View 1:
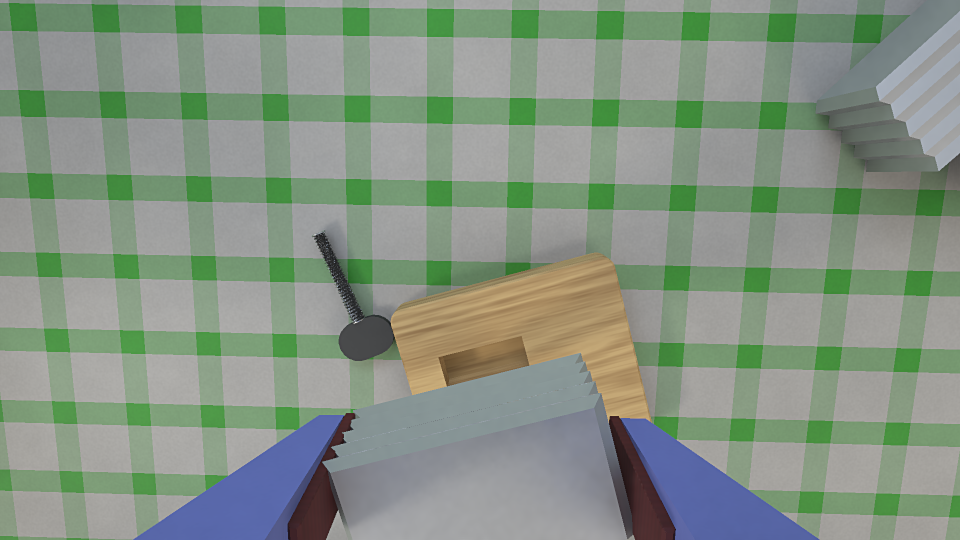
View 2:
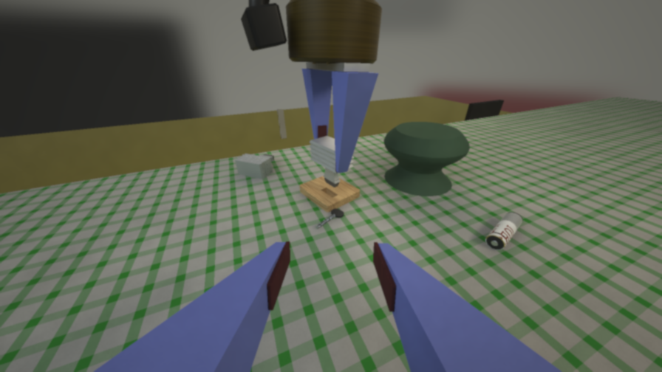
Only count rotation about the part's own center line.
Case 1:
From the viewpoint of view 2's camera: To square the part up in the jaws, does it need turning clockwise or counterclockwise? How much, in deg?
clockwise, 16 degrees
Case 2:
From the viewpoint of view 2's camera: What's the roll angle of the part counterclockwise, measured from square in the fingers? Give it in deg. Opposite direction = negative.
16
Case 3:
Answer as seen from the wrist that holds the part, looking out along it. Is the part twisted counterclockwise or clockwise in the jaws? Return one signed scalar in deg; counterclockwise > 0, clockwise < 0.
16
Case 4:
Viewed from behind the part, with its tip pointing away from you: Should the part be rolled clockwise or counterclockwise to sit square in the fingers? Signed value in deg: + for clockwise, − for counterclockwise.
16
